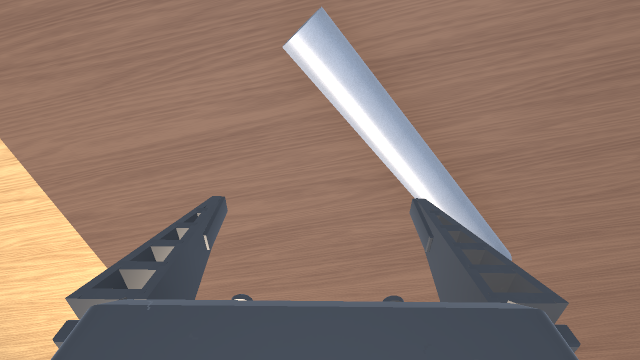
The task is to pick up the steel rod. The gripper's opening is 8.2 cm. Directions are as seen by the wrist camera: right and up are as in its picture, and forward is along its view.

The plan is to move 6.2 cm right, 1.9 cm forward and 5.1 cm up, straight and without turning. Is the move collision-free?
No
